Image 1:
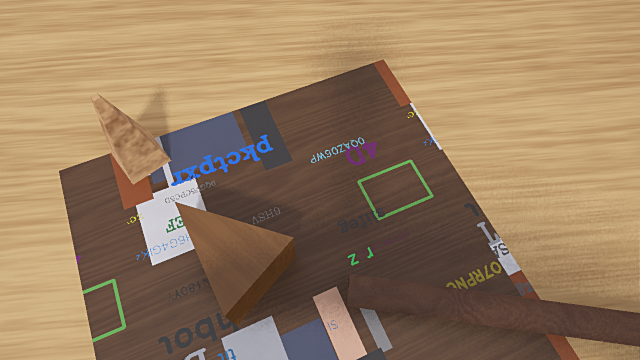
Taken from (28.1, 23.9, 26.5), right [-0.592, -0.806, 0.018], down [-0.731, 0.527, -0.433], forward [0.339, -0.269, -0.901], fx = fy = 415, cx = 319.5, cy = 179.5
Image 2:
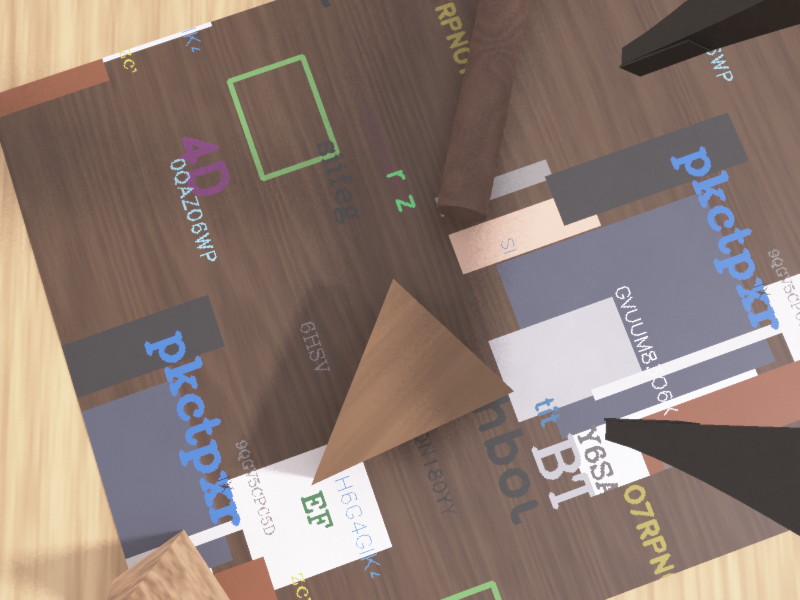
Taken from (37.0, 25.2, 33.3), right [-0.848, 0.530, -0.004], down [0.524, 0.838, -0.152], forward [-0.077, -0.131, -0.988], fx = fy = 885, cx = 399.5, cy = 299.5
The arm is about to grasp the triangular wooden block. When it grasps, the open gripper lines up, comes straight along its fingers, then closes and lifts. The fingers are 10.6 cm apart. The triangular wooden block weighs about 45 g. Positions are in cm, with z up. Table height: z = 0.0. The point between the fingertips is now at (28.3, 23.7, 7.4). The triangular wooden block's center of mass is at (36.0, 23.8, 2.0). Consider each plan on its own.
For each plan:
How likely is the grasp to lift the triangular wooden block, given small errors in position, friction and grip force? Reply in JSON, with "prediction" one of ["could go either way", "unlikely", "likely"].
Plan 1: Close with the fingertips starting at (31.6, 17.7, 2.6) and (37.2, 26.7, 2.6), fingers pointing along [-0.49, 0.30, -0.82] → {"prediction": "likely"}
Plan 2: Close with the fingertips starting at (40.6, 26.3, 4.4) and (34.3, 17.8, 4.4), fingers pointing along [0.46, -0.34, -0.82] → {"prediction": "unlikely"}
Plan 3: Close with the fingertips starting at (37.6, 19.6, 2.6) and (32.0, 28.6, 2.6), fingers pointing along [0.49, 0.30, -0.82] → {"prediction": "likely"}
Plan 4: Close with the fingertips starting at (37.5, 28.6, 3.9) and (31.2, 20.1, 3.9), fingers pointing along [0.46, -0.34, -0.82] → {"prediction": "unlikely"}
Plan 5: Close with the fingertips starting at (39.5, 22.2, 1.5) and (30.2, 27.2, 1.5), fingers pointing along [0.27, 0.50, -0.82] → {"prediction": "likely"}
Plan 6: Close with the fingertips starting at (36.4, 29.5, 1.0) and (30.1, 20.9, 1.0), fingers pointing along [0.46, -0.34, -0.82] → {"prediction": "could go either way"}
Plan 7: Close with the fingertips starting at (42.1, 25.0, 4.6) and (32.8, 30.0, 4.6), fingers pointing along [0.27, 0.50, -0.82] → {"prediction": "unlikely"}
